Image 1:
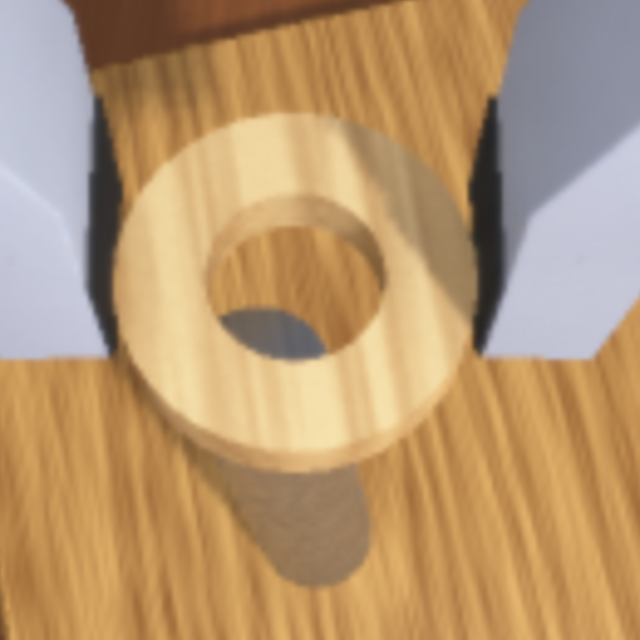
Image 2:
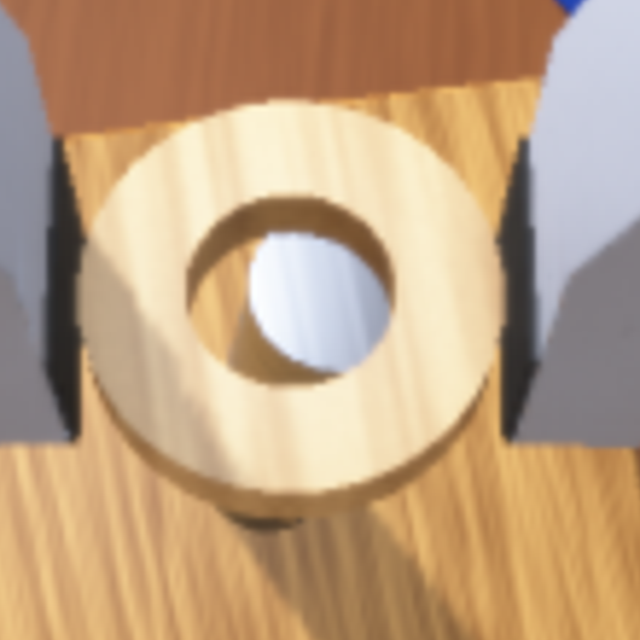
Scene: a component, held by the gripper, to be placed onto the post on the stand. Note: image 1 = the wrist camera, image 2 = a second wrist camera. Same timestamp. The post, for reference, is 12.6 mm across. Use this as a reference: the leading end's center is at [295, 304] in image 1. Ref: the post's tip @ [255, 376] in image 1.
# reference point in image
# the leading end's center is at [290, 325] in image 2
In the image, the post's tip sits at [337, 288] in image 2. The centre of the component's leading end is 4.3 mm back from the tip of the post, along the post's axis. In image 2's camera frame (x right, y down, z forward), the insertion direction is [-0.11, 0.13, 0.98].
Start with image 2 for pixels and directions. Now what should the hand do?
Tilt the component's back end 7.0° to the right, pivoting on its leading end. Shift the component 2.2 mm to the right and 5.5 mm further from the camera. Then slide it straight on.
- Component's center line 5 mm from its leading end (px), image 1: [295, 283]
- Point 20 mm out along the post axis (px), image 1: [217, 281]
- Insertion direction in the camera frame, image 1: [0.11, 0.22, 0.97]
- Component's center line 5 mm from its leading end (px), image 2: [290, 298]
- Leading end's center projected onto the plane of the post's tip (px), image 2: [284, 345]
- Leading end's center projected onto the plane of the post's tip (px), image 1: [301, 324]
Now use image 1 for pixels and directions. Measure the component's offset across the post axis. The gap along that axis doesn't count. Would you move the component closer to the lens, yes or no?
Yes
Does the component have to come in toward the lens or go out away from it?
in
